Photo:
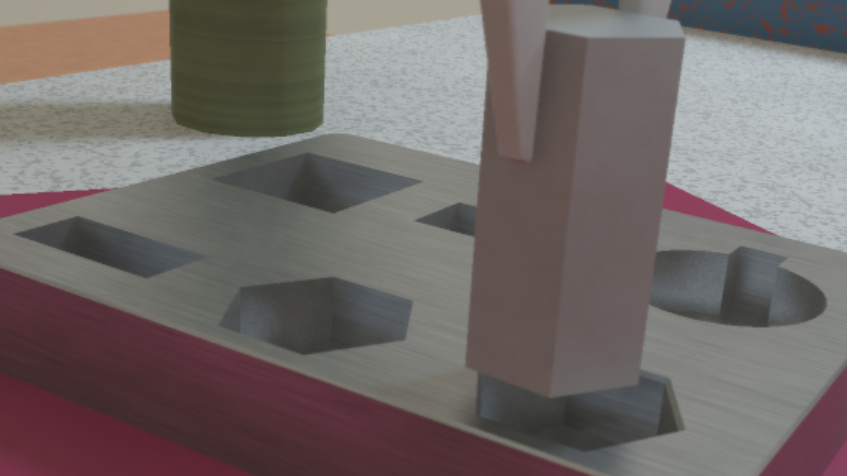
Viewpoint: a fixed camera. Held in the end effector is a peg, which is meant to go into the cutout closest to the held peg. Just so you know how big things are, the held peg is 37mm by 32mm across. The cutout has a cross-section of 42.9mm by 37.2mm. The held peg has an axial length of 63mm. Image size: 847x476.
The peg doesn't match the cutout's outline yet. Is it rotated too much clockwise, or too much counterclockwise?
It's rotated too much clockwise.
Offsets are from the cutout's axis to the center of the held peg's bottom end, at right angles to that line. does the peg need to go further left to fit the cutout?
no
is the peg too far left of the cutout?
yes
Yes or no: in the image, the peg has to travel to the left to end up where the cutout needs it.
No
